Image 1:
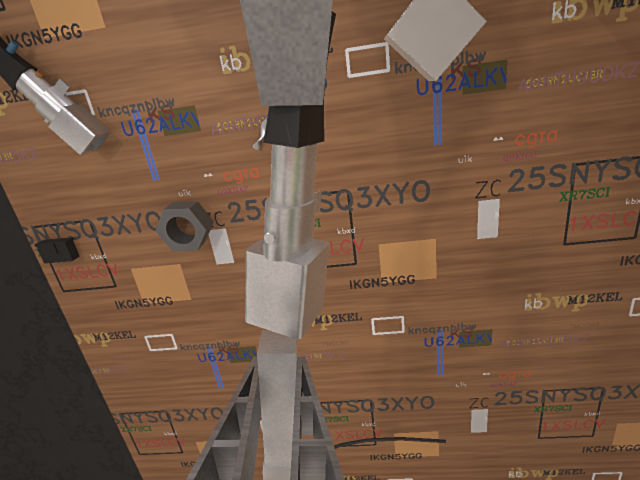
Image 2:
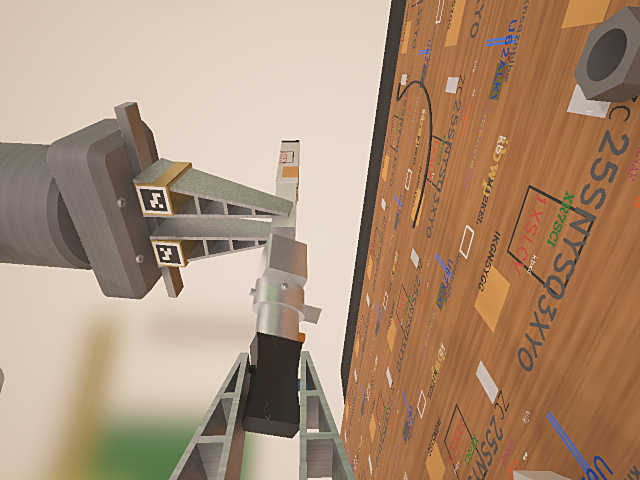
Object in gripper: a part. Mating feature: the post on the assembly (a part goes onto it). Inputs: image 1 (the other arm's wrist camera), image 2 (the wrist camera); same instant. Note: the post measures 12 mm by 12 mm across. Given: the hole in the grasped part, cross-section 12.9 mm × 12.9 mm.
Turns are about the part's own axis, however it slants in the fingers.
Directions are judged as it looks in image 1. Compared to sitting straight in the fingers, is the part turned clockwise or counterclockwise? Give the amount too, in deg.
23 deg clockwise
